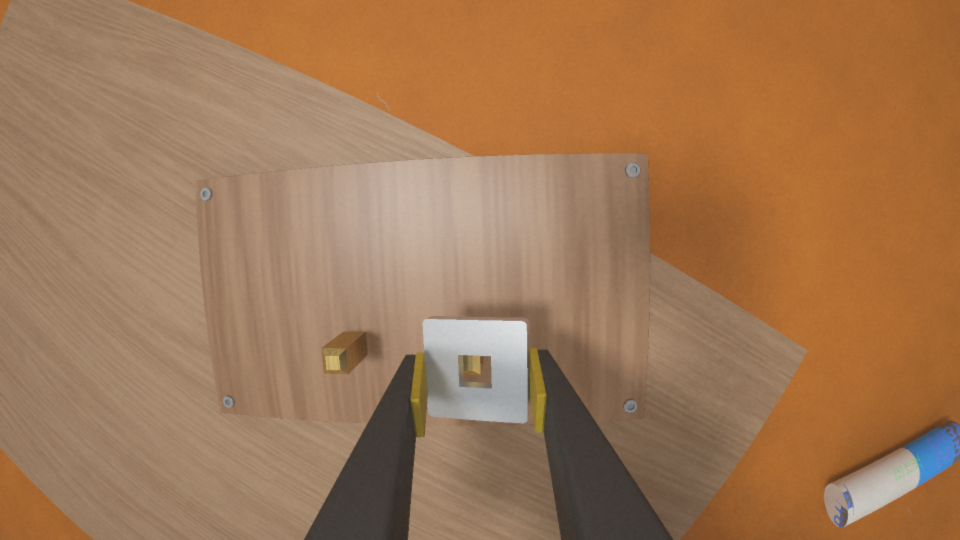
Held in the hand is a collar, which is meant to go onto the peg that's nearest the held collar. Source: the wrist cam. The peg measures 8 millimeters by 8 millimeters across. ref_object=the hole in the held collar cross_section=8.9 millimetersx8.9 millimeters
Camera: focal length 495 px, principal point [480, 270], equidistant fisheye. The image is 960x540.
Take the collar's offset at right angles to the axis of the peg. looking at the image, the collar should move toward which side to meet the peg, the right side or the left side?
the left side
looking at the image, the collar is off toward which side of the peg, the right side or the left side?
the right side
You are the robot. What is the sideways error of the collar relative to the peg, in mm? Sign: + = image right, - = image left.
+3.9 mm
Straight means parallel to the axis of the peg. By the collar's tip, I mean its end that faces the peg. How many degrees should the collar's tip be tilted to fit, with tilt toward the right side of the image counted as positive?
-11°
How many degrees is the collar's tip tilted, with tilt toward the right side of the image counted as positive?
11°
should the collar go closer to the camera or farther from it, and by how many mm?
farther from the camera, 1.5 mm
